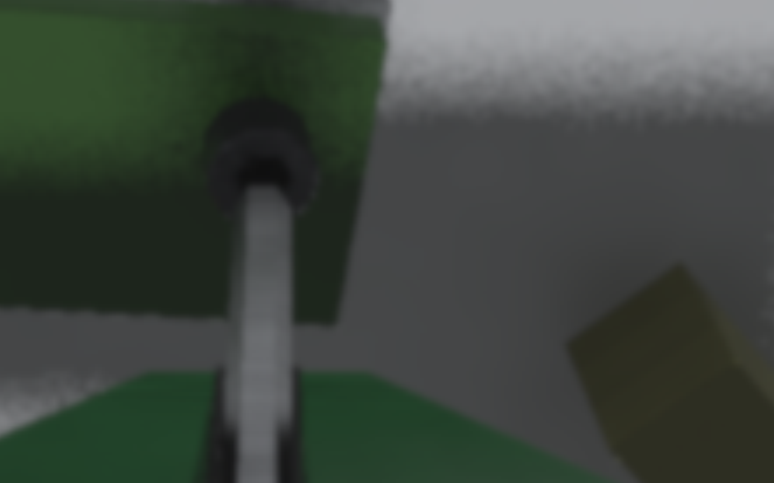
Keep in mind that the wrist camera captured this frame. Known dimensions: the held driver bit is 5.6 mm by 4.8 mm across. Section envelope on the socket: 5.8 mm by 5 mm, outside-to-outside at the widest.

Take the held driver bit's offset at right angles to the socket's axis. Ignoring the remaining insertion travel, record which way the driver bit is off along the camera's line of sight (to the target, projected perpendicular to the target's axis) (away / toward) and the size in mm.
Away, 2 mm

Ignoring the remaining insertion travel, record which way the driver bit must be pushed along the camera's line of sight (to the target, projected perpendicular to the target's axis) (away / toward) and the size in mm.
Toward, 2 mm

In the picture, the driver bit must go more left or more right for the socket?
More right

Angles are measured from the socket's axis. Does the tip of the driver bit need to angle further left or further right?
Further left

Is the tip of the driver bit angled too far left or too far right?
Too far right

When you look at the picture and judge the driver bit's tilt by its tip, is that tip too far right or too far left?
The tip is too far right.

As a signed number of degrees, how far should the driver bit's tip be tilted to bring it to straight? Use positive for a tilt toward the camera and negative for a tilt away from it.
+1.5°

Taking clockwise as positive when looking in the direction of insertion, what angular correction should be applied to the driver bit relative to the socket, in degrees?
7.7°
